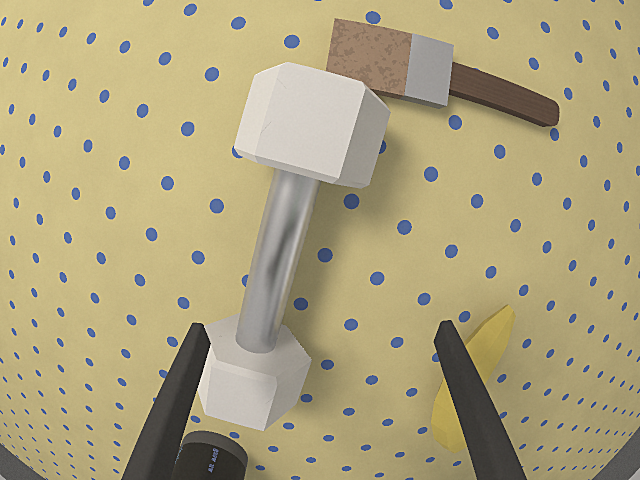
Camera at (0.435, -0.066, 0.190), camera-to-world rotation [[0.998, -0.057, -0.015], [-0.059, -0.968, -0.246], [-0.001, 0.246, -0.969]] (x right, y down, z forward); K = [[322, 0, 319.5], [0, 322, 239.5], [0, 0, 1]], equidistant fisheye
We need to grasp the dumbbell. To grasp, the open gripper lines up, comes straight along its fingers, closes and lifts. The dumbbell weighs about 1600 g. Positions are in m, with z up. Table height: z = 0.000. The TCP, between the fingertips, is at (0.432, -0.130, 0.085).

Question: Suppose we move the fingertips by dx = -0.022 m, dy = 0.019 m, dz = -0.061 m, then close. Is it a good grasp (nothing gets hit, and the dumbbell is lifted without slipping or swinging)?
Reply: No.
